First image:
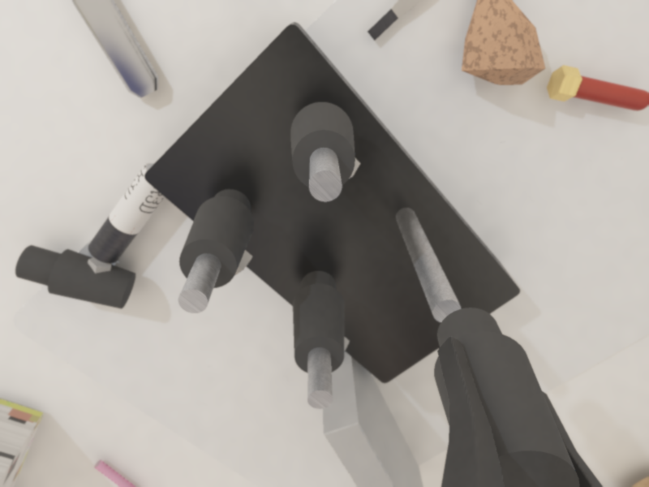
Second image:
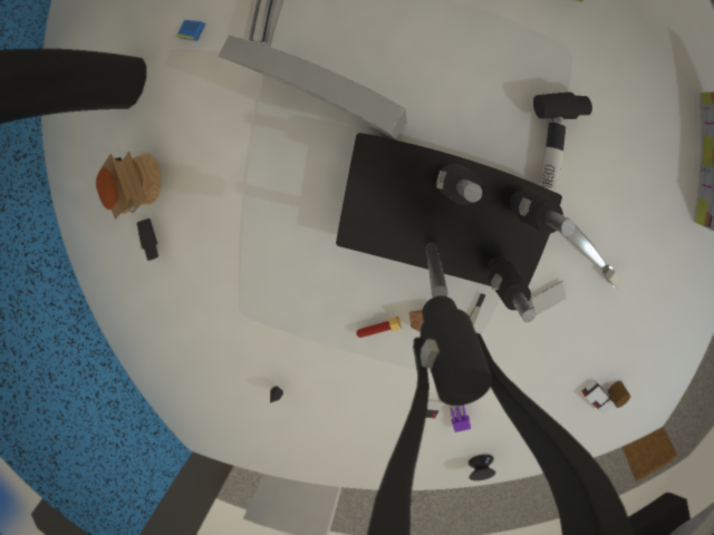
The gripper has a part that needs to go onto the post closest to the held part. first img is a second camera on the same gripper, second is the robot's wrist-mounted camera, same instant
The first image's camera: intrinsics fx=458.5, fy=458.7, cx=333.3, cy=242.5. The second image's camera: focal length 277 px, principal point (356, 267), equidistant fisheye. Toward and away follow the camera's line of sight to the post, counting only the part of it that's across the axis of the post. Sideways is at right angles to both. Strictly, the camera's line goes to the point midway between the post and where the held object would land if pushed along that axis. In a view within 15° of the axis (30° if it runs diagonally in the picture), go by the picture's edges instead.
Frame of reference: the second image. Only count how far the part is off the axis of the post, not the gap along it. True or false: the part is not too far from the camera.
False
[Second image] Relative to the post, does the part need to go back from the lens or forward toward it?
Forward toward the lens, 2.2 mm.
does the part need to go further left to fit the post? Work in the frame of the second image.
no
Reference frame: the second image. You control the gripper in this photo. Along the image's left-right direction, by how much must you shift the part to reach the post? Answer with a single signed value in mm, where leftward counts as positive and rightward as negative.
-1.5 mm
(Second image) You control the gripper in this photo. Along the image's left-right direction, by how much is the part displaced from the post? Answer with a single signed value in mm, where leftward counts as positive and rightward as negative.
+1.5 mm
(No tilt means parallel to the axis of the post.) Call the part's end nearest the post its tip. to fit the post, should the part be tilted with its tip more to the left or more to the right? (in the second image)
right
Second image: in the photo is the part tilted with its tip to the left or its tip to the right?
left
